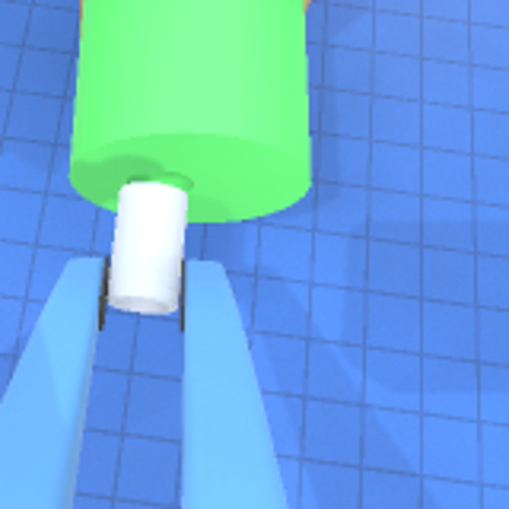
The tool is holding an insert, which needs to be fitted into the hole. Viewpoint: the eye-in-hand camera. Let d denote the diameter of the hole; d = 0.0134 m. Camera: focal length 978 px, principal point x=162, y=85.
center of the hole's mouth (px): x=160, y=183
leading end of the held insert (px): x=154, y=193
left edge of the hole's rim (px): x=126, y=182
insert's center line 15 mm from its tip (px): x=145, y=276
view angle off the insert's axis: 72 deg
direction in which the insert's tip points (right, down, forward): [0.10, -0.91, 0.41]
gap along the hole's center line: 7.6 mm
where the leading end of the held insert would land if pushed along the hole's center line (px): x=155, y=154
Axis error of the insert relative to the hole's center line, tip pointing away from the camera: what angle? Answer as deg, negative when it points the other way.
-3
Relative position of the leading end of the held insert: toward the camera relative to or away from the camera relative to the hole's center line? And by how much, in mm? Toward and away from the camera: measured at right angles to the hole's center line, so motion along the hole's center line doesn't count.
toward, 14.1 mm
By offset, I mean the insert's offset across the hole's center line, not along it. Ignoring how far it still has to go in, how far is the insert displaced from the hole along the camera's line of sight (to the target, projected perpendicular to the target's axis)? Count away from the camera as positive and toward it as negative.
-14.1 mm
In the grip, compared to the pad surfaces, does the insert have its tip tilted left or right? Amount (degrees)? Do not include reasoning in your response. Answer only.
right, 4 deg
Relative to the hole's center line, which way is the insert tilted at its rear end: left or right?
left
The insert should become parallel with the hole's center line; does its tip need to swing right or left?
left
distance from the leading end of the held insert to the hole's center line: 14.2 mm
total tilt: 5 deg
